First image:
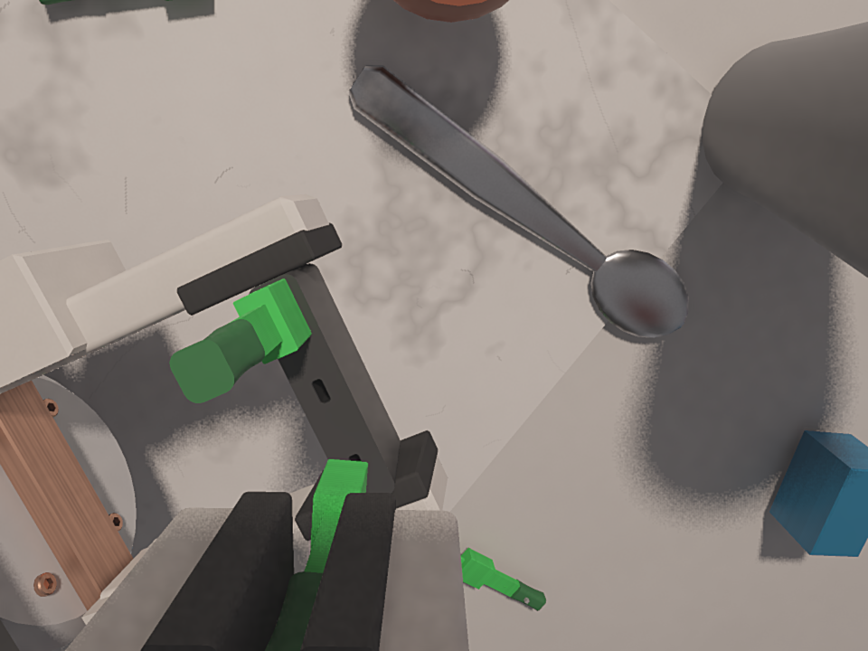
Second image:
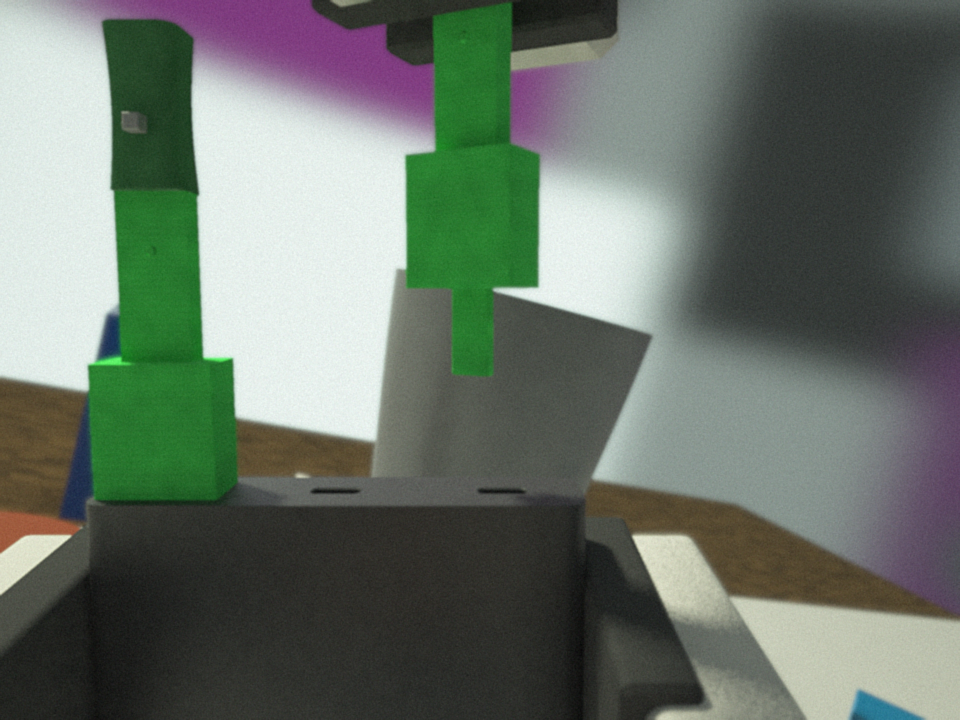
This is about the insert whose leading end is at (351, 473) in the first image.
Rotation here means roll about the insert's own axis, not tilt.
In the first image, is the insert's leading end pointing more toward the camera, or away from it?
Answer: away
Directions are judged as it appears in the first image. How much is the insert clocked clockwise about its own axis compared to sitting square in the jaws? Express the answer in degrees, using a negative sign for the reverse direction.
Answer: 4
